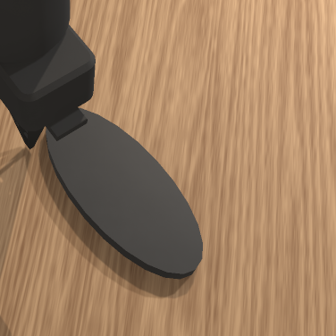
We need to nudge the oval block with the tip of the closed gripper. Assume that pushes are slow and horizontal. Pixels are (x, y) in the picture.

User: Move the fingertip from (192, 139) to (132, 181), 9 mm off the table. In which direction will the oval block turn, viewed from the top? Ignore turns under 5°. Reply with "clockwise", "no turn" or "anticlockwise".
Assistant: no turn
